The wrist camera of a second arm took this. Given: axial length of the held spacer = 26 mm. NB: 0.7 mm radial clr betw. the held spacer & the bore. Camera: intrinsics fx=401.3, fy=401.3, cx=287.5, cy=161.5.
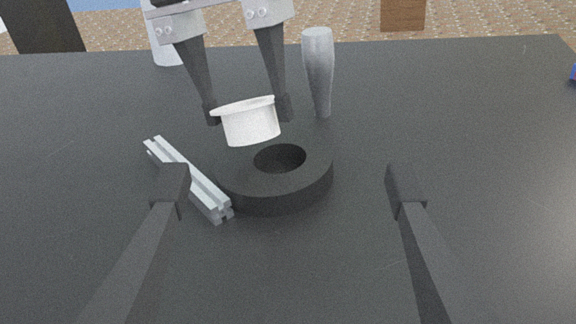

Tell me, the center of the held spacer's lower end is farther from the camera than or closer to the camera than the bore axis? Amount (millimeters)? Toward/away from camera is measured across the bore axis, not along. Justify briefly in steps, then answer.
Leading end at [254, 138], bore at [279, 157]
Gap along the axis ≈ 17.8 mm
Pushed straight in, it lands at [258, 158]
Its miss has a component of 2.9 px farther from the camera
Scale that way ≈ 0.74 px/mm
Offset = 2.9 / 0.74 = 3.9 mm
=> 3.9 mm farther

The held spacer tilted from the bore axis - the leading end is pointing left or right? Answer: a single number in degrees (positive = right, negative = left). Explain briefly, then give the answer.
Leading end at [254, 138]
20 mm back along its center line: [247, 111]
If it were straight, that would be at [249, 113]
The difference has a component of 1.8 px left
At about 1.43 px/mm, that's 1.8 / 1.43 = 1.3 mm
Its tail end leans asin(1.3 / 20) = 4° that way, so its leading end points right
=> 4

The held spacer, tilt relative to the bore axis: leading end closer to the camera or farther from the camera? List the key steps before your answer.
If it were straight, the held spacer would be seen about 60° from end-on
It's seen about 80° from end-on
Its tail end leans 80 - 60 = 20° farther from the camera, so its leading end points closer to the camera
=> Closer

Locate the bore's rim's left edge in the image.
[253, 162]

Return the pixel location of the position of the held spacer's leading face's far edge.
[254, 133]

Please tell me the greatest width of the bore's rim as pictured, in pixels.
54

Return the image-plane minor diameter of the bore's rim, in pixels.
30

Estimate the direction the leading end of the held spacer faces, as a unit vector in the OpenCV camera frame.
[0.22, 0.94, 0.26]
